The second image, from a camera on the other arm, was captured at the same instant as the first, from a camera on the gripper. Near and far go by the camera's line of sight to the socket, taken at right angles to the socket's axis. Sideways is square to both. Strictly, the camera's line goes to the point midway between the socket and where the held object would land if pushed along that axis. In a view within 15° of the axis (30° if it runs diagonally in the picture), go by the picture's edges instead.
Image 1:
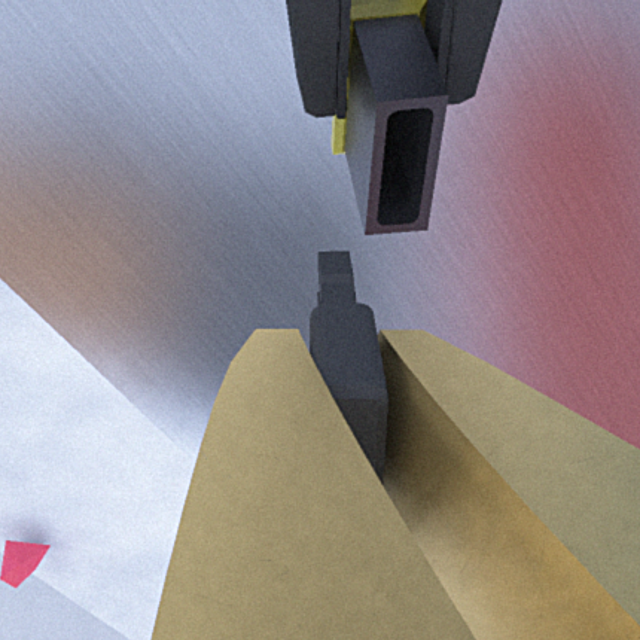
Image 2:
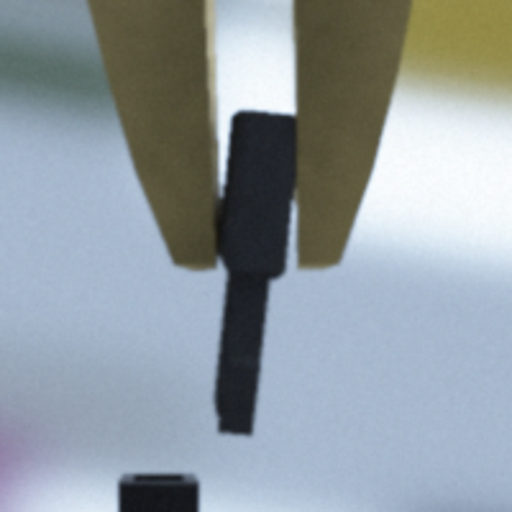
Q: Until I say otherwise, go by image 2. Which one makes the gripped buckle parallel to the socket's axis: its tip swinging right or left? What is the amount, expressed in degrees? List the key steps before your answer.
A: Tip at (231, 417)
30 mm back along its center line: (257, 177)
If it were straight, that would be at (230, 181)
The difference has a component of 24.2 px right
At about 8.1 px/mm, that's 24.2 / 8.1 = 3.0 mm
Its back end leans asin(3.0 / 30) = 6° that way, so its tip points left
Final answer: Right, 6 degrees

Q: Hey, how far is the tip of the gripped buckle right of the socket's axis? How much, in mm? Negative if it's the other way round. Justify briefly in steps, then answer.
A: Tip at (231, 417), socket at (158, 477)
Gap along the axis ≈ 6.7 mm
Pushed straight in, it lands at (231, 471)
Its miss has a component of 72.9 px right
Scale that way ≈ 8.49 px/mm
Offset = 72.9 / 8.49 = 8.6 mm
Final answer: 8.6

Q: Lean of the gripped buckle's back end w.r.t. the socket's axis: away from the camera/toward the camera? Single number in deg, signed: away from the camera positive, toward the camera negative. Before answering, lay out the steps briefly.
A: If it were straight, the gripped buckle would be seen about 90° from end-on
It's seen about 75° from end-on
Its back end leans 90 - 75 = 15° toward the camera, so its tip points away from the camera
Final answer: -15

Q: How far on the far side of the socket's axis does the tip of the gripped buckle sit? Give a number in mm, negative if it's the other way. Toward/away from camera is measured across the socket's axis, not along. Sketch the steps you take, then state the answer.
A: Image 2: tip at (231, 417), socket at (158, 477)
Image 1: tip at (332, 300), socket at (403, 170)
Let g be the gap along the axis, d the offset away from image 2's camera, and s the offset to the right in image 2
s ≈ 8.6 mm
In image 2 it looks 7.4 mm out along the axis: 1.0 g + 0.05 d = 7.4
In image 1 it looks 13.8 mm out along the axis: 0.62 g + 0.73 d - 0.27 s = 13.8
Solving: g = 6.6 mm, d = 16.5 mm
Final answer: 16.5

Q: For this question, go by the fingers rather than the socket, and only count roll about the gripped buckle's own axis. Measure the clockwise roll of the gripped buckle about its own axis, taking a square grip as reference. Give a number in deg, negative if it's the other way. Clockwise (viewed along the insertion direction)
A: -5

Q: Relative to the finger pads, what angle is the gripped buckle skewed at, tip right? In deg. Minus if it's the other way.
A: -7
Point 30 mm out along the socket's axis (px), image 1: (454, 337)
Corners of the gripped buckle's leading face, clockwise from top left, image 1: (317, 251), (349, 250), (346, 347), (316, 347)
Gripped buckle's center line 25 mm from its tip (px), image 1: (342, 402)
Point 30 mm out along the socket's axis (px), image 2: (158, 208)
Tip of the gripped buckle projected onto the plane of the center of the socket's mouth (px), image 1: (326, 268)

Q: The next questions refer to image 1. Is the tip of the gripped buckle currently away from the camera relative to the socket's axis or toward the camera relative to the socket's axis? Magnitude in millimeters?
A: Away, 13.4 mm

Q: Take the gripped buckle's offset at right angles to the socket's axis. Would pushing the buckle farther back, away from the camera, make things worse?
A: Yes
